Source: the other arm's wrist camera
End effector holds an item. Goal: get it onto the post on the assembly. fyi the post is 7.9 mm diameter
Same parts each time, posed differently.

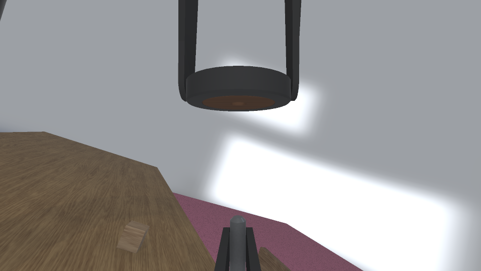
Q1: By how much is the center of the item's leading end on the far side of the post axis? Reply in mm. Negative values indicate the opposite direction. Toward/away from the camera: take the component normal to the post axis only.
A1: +2
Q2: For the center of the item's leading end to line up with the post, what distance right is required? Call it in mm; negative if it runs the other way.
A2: 0
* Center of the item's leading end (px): (238, 103)

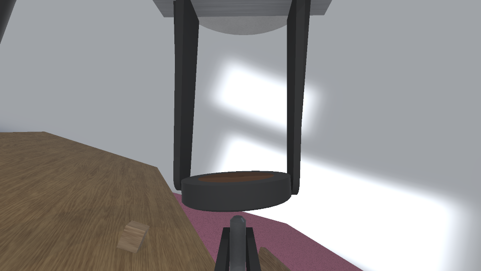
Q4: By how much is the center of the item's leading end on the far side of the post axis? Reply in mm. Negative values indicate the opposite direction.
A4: +1
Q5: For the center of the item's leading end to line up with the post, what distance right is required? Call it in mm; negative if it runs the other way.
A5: +1
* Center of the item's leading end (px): (236, 196)

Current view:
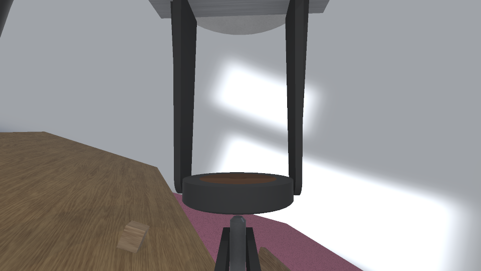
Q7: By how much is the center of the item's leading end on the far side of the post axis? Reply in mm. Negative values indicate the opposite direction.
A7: 0
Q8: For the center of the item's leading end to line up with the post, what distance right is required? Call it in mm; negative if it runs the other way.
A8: 0
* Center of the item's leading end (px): (238, 198)

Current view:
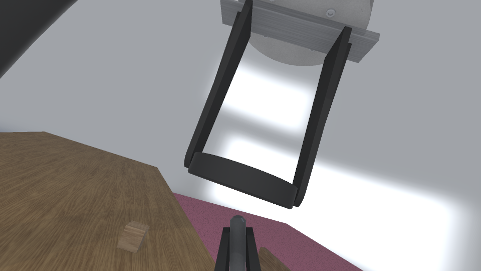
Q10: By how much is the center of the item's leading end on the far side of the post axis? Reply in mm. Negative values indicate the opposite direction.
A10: 0
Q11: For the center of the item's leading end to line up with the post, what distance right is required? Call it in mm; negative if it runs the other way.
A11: 0
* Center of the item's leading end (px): (238, 190)

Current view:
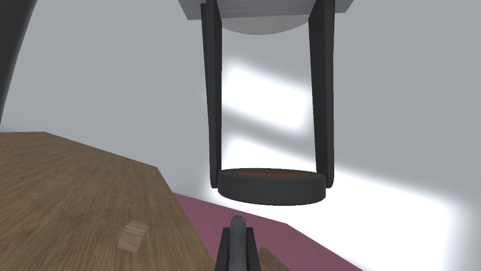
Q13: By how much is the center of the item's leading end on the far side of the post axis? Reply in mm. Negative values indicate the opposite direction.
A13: +5
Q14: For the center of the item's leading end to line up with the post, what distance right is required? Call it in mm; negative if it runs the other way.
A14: -16
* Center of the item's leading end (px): (269, 192)
